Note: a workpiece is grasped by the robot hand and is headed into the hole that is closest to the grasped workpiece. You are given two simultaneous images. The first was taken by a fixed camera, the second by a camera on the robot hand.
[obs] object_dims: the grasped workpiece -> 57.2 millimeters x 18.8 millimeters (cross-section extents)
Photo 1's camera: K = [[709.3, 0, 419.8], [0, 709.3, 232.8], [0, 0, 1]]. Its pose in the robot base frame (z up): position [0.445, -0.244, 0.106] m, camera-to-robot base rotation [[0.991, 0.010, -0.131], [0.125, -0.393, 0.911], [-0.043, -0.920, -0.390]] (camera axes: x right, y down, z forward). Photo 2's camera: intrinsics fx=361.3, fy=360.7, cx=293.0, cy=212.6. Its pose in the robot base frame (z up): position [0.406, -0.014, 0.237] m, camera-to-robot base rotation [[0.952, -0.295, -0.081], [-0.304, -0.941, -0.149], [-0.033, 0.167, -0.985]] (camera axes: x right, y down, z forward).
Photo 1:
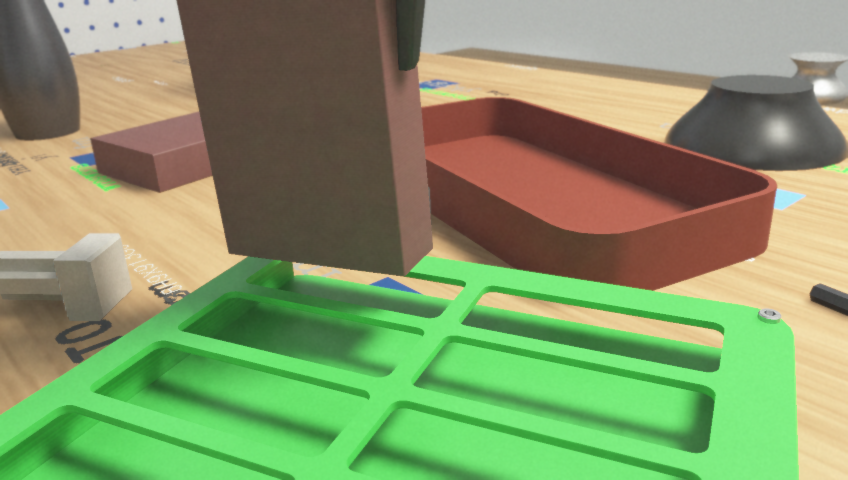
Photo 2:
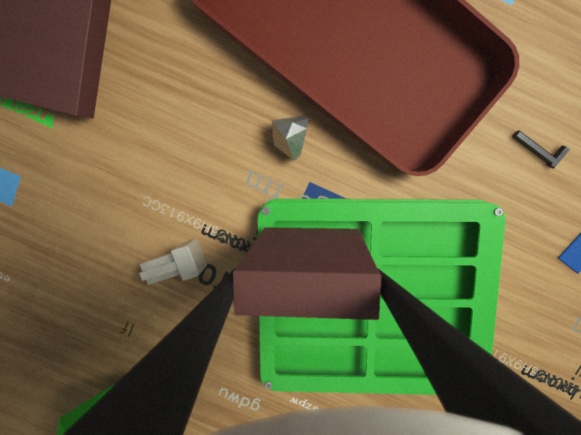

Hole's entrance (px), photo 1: (353, 281)
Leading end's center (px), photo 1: (328, 250)
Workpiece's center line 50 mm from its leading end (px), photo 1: (302, 72)
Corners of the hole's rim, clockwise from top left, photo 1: (241, 282), (287, 251), (469, 281), (436, 320)
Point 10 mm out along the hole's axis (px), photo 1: (351, 249)
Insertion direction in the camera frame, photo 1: [0.04, 0.92, 0.39]
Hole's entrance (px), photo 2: (322, 238)
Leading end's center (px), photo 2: (311, 243)
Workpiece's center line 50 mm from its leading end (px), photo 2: (308, 270)
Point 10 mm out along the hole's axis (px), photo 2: (322, 242)
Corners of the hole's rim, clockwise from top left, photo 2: (273, 220), (372, 221), (370, 256), (273, 255)
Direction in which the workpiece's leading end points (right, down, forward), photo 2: [0.07, -0.18, 0.98]
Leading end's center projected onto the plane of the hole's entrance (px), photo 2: (310, 239)
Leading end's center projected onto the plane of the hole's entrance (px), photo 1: (331, 278)
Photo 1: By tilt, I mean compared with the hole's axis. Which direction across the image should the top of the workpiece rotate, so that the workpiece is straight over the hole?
Right
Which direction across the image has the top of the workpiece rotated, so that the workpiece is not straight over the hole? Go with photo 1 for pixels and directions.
Left
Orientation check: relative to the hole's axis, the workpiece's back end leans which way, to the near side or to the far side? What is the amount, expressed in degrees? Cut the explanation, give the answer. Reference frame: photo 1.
Far side, 1°
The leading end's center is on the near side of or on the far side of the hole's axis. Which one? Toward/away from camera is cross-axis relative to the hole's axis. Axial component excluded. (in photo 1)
Far side
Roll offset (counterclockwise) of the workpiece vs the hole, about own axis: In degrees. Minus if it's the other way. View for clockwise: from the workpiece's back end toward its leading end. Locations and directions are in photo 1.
0
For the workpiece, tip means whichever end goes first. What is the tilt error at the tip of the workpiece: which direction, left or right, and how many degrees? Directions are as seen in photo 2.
Right, 2°
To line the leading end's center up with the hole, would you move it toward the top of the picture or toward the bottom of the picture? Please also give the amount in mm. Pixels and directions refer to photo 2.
Up, 0.6 mm
